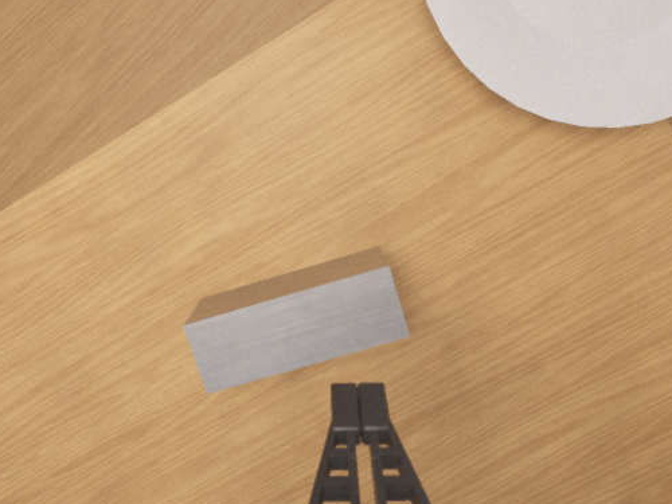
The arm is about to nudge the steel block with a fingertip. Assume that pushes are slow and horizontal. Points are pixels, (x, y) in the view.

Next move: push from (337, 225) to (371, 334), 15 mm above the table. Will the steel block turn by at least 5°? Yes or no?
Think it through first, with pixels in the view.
In the view, it goes mostly down.
The center of mass is at (298, 315).
The push's line passes right of the center of mass.
Pushing down, right of the center of mass, turns it clockwise.
Answer: Yes
